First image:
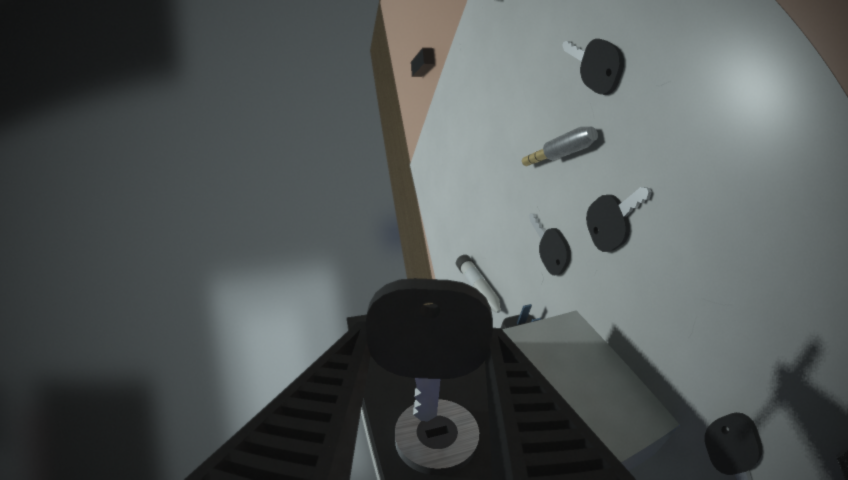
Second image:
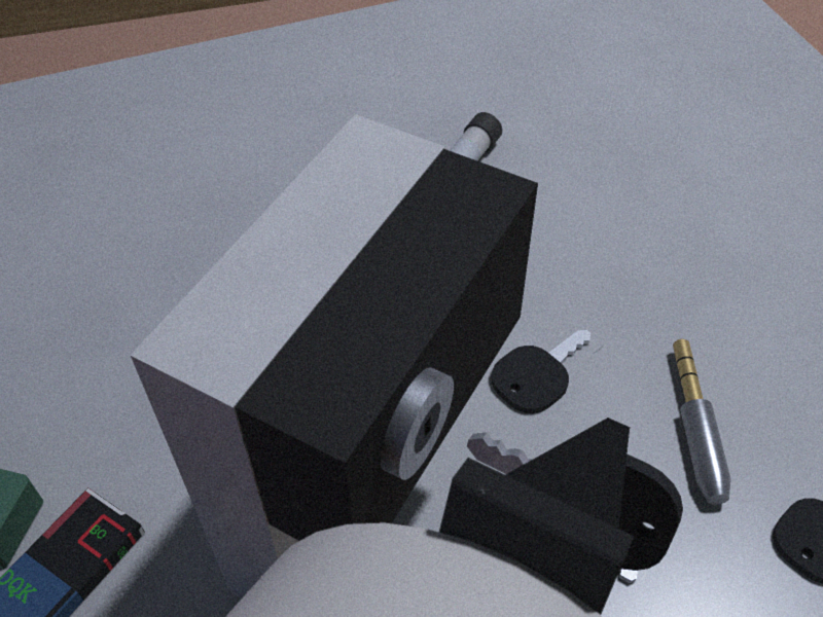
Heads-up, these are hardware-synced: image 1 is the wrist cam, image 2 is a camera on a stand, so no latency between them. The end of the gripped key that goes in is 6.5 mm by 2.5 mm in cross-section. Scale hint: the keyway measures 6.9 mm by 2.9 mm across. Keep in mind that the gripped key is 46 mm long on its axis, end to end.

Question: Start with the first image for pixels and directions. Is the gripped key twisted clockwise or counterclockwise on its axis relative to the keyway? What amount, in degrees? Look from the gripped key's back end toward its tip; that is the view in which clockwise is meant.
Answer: clockwise, 19°
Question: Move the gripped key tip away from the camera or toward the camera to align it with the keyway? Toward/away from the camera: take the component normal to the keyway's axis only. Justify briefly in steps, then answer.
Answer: The first image: tip at (424, 417), keyway at (437, 431)
The second image: tip at (469, 440), keyway at (427, 428)
Let g be the gap along the axis, d the offset away from the first image's camera, and s the offset to the right in the first image
s ≈ -4.0 mm
In the first image it looks 3.7 mm out along the axis: 0.52 g + 0.85 d + 0.03 s = 3.7
In the second image it looks 9.5 mm out along the axis: 0.97 g + 0.19 d + 0.16 s = 9.5
Solving: g = 10.9 mm, d = -2.2 mm
Answer: away
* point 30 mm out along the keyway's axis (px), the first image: (443, 369)
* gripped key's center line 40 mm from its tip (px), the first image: (430, 309)
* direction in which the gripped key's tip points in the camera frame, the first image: [-0.03, 0.87, 0.48]
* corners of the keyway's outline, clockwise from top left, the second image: (430, 414), (430, 431), (424, 440), (424, 424)
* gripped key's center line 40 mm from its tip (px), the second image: (643, 523)
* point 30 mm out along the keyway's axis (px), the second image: (548, 485)
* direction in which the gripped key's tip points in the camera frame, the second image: [-0.87, -0.38, 0.32]
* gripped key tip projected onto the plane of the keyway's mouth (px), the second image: (426, 419)
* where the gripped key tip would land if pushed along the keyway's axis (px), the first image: (423, 436)
